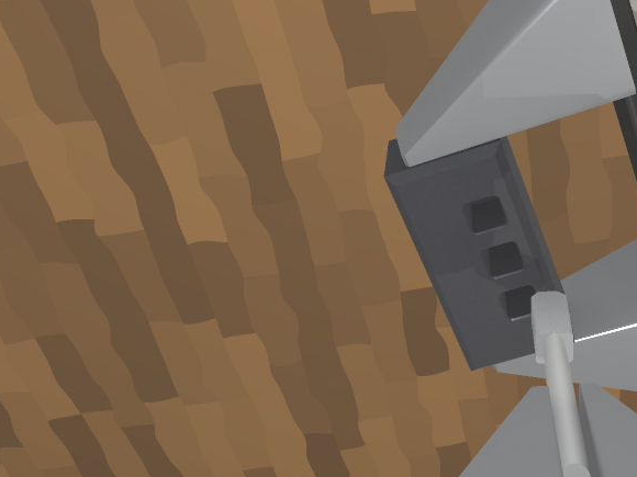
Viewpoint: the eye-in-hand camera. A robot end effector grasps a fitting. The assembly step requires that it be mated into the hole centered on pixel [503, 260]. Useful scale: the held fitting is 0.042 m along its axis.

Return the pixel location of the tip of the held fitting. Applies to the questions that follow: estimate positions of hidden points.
(547, 300)

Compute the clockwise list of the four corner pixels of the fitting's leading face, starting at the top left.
(536, 291), (558, 290), (558, 308), (536, 309)

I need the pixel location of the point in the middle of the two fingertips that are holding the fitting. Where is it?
(563, 413)

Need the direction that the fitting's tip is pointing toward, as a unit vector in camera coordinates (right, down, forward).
[-0.01, -0.42, 0.91]

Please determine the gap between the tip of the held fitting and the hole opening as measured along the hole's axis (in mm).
4.4

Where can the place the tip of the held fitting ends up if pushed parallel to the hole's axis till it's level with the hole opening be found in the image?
(545, 286)

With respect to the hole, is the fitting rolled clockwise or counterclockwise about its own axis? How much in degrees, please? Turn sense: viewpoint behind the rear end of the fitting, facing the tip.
16° clockwise

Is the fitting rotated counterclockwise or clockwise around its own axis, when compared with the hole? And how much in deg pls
16° clockwise

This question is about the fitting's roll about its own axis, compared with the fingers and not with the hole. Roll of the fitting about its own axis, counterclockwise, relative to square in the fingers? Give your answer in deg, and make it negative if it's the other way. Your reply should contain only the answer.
0

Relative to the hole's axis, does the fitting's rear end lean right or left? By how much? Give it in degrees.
1° left

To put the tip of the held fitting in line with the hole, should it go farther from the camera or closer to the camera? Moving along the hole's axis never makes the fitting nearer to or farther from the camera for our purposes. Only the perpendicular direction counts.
Closer

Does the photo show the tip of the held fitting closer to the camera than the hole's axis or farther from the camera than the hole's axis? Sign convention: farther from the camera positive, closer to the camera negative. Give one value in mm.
+7.4

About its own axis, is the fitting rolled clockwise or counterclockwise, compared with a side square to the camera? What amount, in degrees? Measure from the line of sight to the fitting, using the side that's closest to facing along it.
6° clockwise
